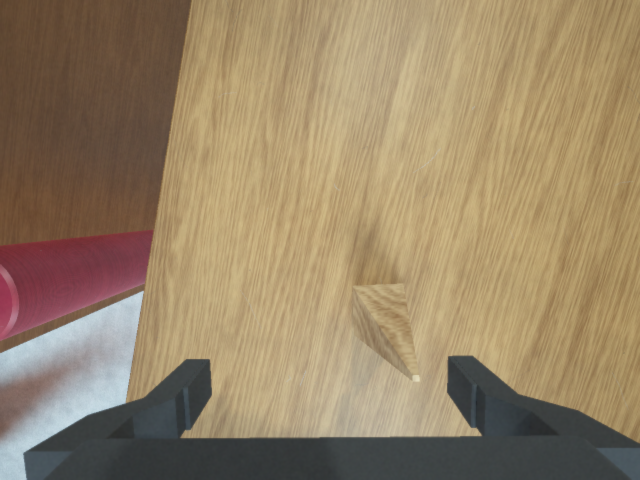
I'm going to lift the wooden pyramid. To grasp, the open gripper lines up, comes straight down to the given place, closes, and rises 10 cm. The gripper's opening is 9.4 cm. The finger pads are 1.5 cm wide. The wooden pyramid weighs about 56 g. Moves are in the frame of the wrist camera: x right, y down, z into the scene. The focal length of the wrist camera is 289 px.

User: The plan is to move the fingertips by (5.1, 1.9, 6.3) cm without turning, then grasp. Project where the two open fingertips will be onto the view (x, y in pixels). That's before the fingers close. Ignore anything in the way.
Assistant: (331, 359) and (484, 357)

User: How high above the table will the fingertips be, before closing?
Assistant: 9.4 cm

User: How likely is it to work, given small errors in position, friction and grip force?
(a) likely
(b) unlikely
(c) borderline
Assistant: a
